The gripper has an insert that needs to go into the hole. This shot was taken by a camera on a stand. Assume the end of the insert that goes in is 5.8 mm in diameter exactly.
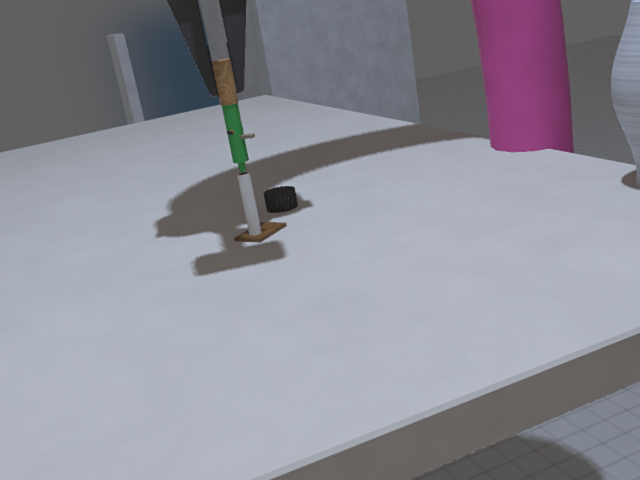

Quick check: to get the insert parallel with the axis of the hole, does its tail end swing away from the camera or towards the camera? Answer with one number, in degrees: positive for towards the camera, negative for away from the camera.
0
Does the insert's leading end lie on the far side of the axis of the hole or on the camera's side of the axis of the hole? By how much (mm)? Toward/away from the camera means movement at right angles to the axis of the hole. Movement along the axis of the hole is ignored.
Unclear from this view: probably between 3 mm to the camera's side and 12 mm to the far side. A closer look or another angle would help.
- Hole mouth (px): (243, 173)
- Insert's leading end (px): (243, 171)
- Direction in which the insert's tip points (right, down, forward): [0.16, 0.93, 0.32]
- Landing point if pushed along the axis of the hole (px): (243, 173)
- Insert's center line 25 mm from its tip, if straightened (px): (236, 139)
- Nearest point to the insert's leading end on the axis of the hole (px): (243, 171)
